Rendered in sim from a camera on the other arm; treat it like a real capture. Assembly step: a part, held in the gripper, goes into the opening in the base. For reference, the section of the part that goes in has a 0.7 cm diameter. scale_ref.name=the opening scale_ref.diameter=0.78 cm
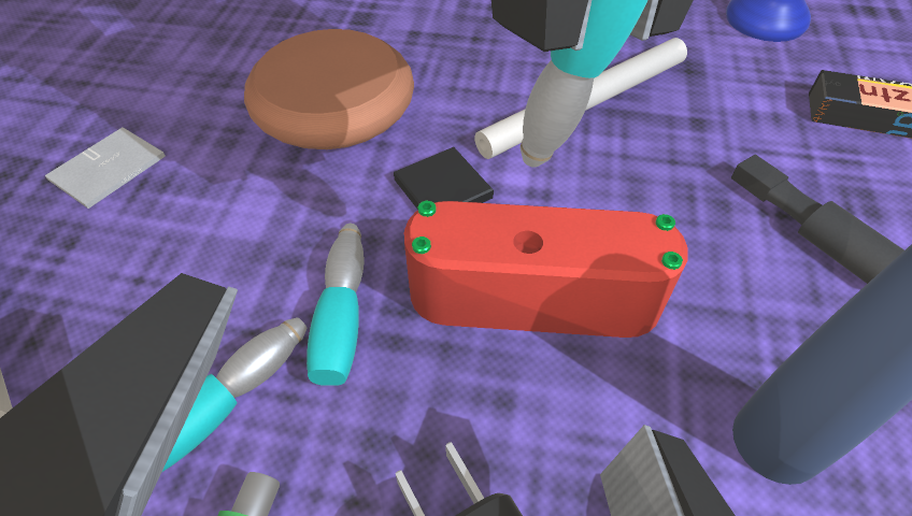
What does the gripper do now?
Tilt the part's back end 12.7° to the left, pivoting on its tip. Shift the part 1.7 mm to the right and 3.1 mm away from the viewer. Then guide it straight in.
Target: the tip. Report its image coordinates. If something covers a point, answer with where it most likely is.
(531, 160)
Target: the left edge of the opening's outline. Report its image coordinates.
(513, 240)
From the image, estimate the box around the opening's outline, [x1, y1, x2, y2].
[513, 230, 543, 253]
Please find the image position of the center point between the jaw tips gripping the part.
(585, 31)
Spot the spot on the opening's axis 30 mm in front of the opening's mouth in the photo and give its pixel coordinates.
(540, 155)
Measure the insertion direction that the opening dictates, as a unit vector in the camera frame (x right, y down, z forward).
[0.00, 0.62, 0.79]
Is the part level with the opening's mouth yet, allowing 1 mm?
No
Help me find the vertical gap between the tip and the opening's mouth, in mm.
31.2
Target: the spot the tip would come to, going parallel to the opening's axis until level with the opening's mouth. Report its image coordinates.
(520, 250)
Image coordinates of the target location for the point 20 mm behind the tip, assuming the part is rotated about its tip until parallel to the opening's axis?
(541, 81)
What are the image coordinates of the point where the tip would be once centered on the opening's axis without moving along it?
(540, 151)
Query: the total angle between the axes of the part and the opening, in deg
12.7
